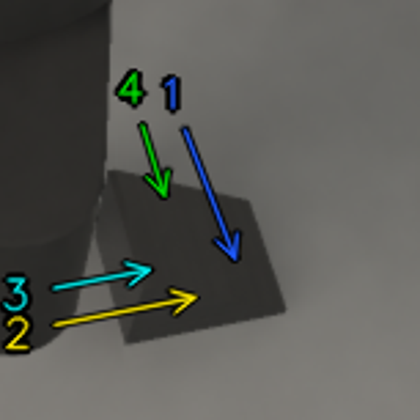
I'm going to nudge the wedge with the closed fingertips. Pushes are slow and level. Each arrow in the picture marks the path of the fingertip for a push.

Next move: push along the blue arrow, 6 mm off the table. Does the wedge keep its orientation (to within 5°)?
No.
